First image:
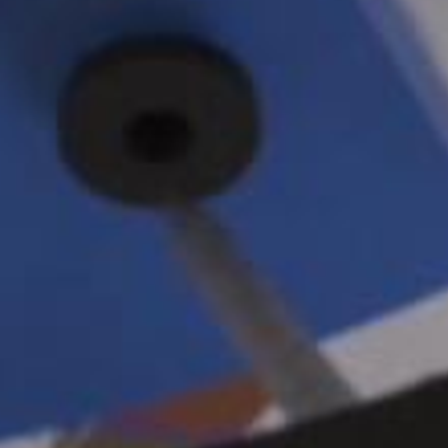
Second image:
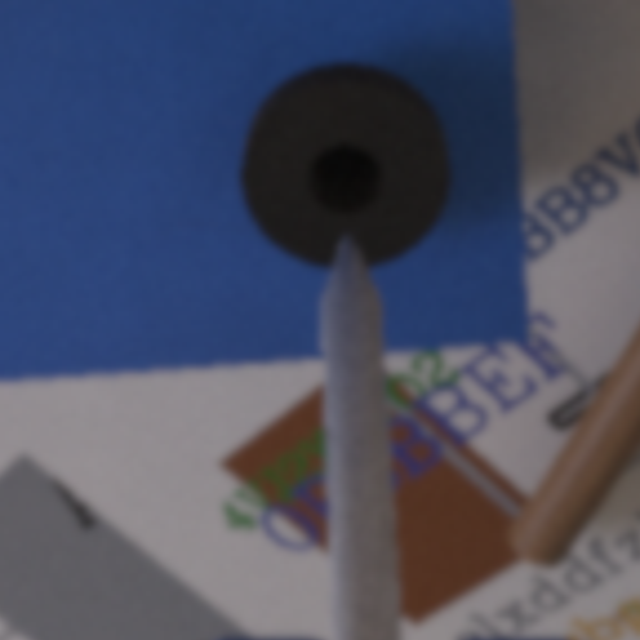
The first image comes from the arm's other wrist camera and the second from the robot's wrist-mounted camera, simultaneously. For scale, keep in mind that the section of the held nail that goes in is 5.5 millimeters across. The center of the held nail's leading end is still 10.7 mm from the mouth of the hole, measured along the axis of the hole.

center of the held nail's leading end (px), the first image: (167, 193)
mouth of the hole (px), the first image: (158, 137)
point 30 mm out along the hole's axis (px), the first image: (165, 330)
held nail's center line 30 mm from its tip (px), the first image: (283, 356)
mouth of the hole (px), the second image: (345, 179)
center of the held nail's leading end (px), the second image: (348, 236)
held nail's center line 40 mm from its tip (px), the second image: (365, 608)
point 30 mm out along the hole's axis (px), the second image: (338, 337)
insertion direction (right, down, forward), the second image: [0.01, -0.48, 0.88]
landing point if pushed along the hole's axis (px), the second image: (350, 186)
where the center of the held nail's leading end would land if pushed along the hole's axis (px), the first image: (164, 132)
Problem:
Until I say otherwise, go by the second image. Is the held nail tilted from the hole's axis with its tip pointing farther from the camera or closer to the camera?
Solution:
closer
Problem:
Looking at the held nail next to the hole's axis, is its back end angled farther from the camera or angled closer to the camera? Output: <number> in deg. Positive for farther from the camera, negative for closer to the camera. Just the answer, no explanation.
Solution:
+19
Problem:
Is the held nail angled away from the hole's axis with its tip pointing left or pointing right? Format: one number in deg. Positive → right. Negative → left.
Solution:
-4
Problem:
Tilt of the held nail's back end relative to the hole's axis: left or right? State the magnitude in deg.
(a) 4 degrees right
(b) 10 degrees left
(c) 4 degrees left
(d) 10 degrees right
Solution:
a
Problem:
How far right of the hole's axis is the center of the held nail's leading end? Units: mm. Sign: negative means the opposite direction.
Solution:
+0.5
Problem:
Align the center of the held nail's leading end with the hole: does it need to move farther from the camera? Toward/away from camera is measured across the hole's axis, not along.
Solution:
no
